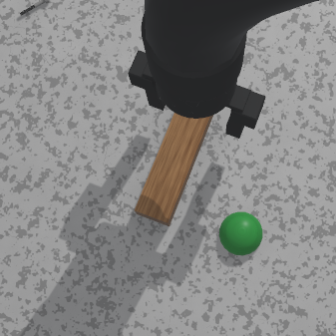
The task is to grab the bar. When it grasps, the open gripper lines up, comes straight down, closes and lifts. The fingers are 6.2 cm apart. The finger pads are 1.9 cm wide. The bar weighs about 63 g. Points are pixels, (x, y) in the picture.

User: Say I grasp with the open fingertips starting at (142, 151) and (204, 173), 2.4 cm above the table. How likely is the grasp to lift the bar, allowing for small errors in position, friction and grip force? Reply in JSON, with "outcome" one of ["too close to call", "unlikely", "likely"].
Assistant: {"outcome": "too close to call"}
